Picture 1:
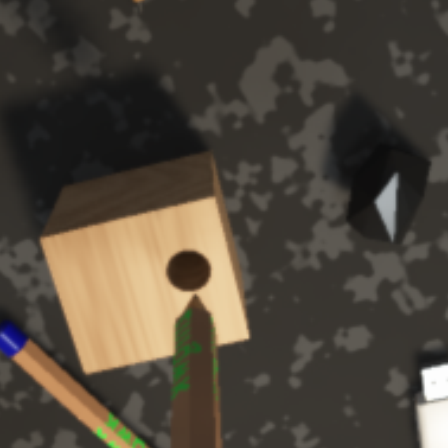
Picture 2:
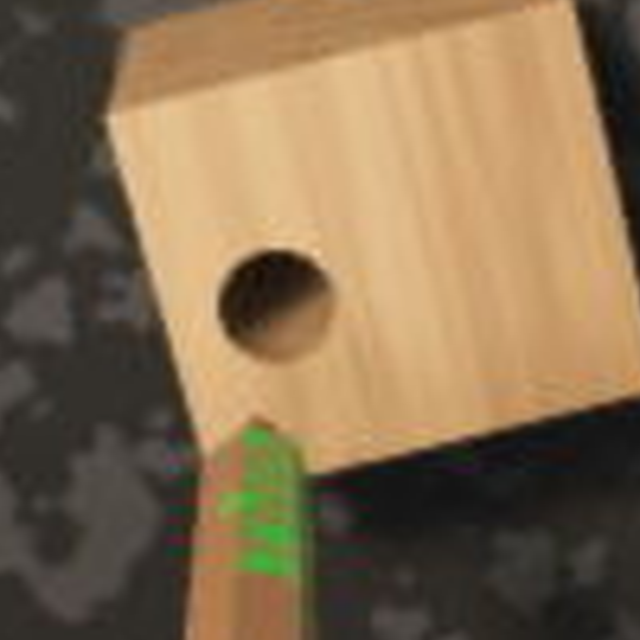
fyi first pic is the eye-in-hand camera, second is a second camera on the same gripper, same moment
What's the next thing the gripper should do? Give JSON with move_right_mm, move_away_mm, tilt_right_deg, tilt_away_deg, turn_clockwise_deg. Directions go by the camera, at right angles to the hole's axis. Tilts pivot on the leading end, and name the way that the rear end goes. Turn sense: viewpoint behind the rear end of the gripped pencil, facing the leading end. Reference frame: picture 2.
{"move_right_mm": 1.7, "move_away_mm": -3.5, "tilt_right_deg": 0, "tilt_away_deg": 2, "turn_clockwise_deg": 0}

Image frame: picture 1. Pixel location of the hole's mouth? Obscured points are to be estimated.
(188, 271)

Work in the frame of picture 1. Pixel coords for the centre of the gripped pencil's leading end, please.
(195, 295)

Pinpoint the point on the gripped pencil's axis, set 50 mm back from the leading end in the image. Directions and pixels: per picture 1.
(195, 413)

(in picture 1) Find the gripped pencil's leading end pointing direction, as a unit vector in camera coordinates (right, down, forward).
[0.00, -0.47, 0.88]

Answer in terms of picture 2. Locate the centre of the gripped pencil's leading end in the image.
(258, 420)

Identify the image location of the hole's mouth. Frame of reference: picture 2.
(277, 306)

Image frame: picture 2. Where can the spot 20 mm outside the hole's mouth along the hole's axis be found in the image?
(277, 372)

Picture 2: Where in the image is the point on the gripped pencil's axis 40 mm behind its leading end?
(253, 585)

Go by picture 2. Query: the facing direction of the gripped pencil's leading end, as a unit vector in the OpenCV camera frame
[0.08, -0.24, 0.97]

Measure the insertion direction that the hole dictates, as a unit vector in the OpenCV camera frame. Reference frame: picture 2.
[0.08, -0.28, 0.96]

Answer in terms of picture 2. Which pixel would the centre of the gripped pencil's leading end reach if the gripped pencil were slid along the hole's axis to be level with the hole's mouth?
(260, 340)

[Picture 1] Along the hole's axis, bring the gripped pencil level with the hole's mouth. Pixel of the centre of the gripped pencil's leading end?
(195, 258)
